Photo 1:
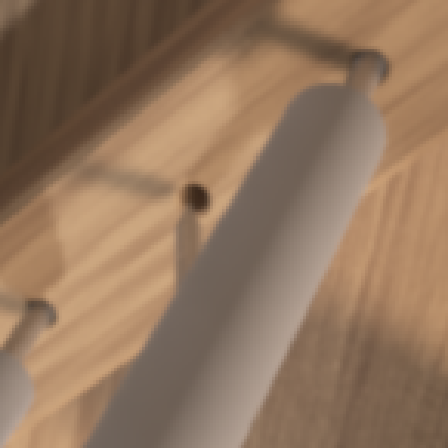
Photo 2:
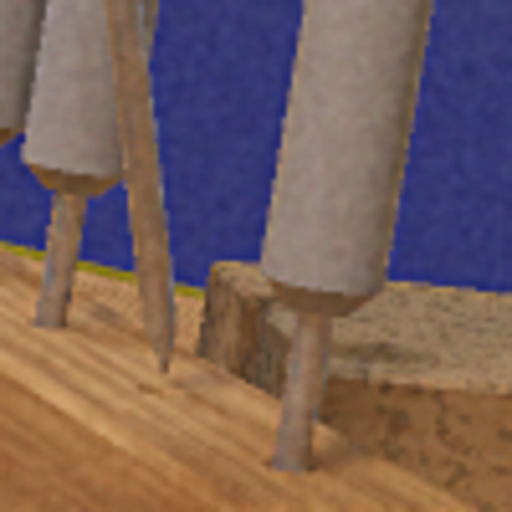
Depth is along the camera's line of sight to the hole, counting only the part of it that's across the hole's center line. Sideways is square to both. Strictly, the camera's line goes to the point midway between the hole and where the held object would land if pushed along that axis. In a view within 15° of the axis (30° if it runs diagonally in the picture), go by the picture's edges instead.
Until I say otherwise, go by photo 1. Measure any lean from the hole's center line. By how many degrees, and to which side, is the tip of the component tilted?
19° to the left
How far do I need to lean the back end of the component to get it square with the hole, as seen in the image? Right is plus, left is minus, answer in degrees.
-19°
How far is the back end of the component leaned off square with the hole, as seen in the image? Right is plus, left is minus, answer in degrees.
19°
